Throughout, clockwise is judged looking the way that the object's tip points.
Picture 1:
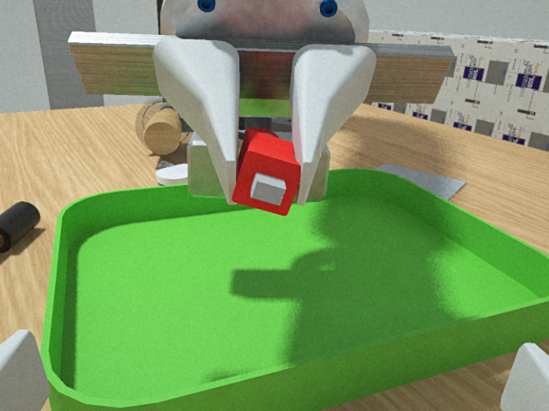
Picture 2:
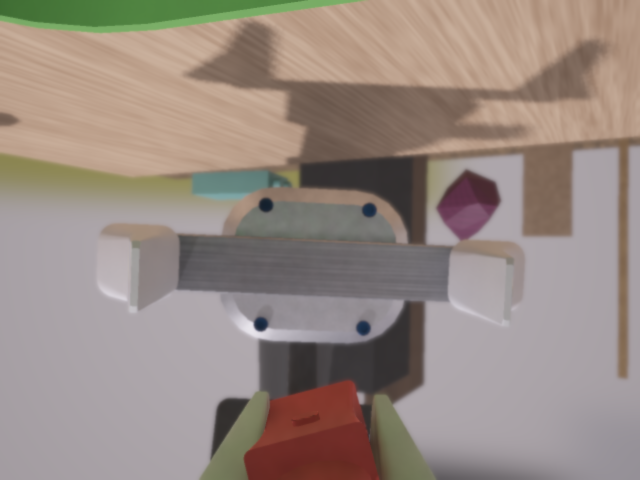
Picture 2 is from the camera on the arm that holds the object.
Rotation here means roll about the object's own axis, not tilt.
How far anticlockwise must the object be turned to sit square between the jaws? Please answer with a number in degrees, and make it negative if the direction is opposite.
-16.1
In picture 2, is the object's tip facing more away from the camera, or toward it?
away
